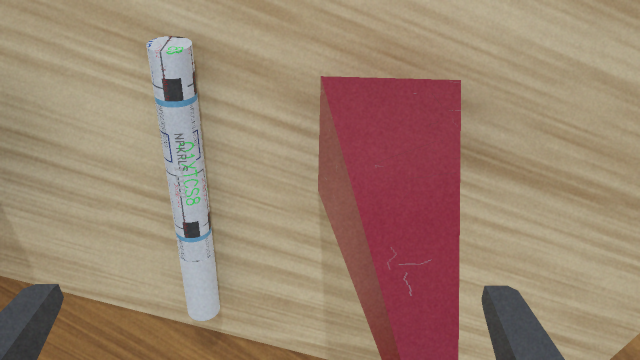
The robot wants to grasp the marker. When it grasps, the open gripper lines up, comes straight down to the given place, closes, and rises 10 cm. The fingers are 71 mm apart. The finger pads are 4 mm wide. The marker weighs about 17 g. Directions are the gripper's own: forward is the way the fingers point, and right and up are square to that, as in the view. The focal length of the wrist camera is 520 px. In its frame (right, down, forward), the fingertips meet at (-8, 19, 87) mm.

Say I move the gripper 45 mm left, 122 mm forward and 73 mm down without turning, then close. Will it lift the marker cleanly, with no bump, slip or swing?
Yes

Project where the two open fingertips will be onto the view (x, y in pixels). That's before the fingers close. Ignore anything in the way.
(126, 200) and (285, 200)
